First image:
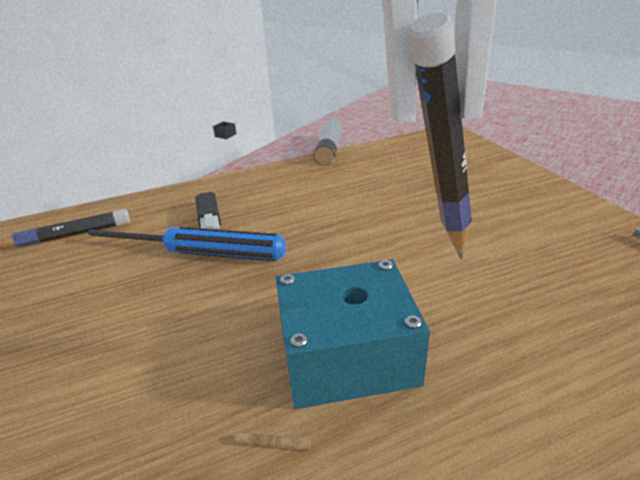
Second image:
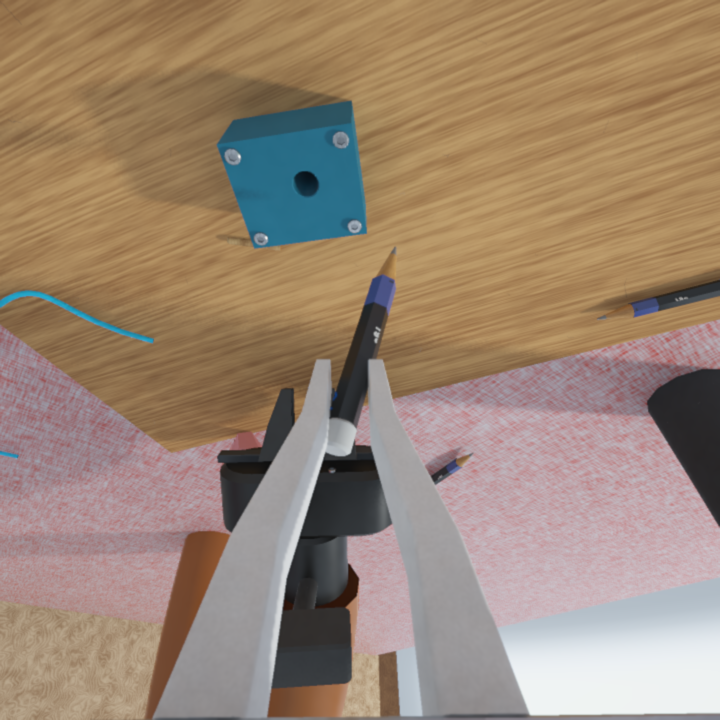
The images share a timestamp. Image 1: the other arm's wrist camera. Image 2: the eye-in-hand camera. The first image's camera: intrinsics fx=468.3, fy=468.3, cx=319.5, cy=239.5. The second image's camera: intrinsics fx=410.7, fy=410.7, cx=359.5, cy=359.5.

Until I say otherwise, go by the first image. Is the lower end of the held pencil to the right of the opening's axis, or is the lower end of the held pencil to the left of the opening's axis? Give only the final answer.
right
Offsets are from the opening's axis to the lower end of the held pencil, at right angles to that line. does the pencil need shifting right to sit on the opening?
no
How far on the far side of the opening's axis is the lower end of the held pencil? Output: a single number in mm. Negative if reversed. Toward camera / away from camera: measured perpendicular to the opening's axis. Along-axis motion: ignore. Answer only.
-6
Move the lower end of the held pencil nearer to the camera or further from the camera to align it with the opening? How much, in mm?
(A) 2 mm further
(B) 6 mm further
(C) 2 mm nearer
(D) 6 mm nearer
B
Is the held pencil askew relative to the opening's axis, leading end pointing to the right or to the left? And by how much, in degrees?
right, 11.9°
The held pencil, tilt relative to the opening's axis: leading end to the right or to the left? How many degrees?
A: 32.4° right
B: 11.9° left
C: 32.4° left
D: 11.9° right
D
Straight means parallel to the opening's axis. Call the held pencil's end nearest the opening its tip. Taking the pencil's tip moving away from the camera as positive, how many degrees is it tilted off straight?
16.2°
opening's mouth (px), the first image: (354, 295)
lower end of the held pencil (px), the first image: (461, 258)
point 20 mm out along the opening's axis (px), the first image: (354, 259)
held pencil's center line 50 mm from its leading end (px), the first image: (448, 160)
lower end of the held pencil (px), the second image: (395, 247)
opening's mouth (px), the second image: (305, 184)
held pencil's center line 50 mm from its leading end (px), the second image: (367, 339)
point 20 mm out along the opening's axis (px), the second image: (301, 203)
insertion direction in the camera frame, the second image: [-0.01, -0.71, 0.70]
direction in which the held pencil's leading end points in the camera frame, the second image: [0.25, -0.83, 0.50]
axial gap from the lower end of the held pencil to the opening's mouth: 29 mm
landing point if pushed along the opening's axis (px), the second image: (391, 216)
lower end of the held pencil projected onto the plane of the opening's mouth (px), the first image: (452, 313)
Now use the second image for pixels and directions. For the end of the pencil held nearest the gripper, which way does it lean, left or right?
left
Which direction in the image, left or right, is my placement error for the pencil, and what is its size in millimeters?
Right, 41 mm
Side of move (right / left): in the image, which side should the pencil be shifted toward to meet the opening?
Left
